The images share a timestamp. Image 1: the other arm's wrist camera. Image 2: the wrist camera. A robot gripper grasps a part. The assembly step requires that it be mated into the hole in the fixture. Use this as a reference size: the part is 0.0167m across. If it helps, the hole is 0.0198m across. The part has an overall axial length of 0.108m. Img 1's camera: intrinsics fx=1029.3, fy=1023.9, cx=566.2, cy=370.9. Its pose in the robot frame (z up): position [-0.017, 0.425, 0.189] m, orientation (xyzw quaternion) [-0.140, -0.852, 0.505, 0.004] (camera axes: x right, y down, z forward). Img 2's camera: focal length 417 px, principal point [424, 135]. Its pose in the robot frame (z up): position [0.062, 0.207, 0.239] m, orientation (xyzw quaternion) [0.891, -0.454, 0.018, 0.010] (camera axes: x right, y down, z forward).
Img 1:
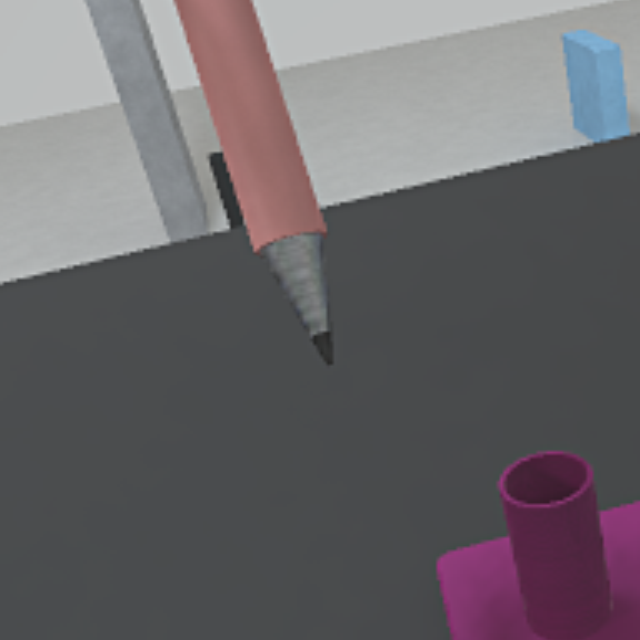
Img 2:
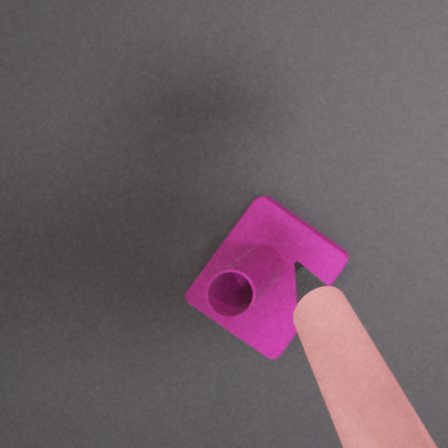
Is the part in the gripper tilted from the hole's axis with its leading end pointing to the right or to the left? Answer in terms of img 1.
right
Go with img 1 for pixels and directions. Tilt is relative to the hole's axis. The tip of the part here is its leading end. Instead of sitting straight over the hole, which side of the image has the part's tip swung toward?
Right
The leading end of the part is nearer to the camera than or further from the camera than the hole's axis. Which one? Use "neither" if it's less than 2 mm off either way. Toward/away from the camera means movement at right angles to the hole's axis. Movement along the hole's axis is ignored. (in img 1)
further
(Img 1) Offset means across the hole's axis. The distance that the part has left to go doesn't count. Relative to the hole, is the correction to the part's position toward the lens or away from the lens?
Toward the lens
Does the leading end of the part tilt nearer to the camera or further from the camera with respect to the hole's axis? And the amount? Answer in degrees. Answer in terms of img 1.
nearer, 32 degrees
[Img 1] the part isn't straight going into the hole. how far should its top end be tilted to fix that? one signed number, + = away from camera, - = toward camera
-32°
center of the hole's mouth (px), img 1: [545, 478]
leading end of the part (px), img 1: [330, 364]
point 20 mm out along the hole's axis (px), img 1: [532, 406]
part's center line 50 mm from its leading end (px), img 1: [263, 156]
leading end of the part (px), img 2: [296, 263]
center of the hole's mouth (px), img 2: [230, 294]
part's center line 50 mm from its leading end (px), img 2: [343, 357]
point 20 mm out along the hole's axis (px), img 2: [209, 313]
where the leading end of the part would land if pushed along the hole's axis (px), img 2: [316, 240]
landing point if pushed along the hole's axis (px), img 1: [364, 483]
